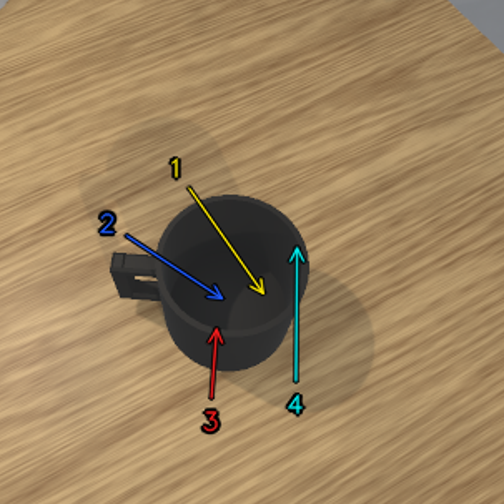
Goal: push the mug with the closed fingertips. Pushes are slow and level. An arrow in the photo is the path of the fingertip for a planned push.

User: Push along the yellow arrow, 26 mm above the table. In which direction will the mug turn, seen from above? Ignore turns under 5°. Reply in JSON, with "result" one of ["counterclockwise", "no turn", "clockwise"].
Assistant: {"result": "clockwise"}
